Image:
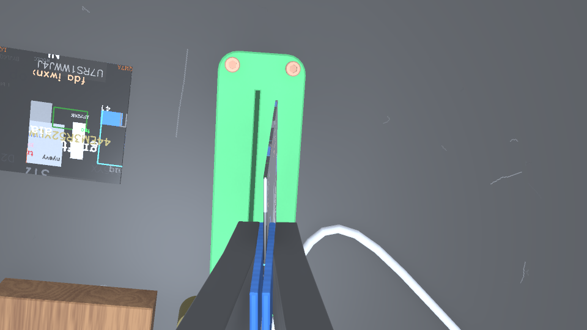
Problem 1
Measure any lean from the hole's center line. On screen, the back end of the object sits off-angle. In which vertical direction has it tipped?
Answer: Down
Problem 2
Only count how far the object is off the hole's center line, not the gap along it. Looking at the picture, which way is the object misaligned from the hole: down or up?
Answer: Down
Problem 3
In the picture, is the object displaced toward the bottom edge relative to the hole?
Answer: Yes
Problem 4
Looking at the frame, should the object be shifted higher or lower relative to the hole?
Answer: Higher
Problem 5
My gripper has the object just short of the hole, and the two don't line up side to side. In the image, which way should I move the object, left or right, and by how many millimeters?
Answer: Left, 8.4 mm
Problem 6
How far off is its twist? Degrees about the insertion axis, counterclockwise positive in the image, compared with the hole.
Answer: +3.2
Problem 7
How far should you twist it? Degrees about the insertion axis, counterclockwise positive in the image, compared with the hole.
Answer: -3.2
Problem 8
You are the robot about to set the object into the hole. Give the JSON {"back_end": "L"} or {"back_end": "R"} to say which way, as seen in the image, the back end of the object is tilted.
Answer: {"back_end": "L"}
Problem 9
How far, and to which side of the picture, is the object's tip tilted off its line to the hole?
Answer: 7.7° to the right
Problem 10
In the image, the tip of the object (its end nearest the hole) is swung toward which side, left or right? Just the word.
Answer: right
